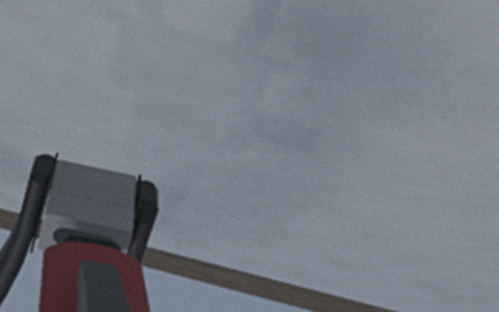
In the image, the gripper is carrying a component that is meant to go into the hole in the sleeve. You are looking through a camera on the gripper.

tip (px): (92, 246)
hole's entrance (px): (84, 240)
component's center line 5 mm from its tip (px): (92, 255)
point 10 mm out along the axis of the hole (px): (79, 268)
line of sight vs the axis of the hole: 41 deg
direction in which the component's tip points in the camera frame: [0.00, -0.28, 0.96]
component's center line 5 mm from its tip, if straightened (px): (90, 260)
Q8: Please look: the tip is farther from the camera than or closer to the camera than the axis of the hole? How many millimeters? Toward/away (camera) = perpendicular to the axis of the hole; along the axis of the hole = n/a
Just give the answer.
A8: farther, 0.1 mm
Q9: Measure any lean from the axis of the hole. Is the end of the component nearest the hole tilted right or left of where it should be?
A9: left
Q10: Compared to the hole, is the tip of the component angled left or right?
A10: Left.
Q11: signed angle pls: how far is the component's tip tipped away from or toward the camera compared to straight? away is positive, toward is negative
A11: +16°
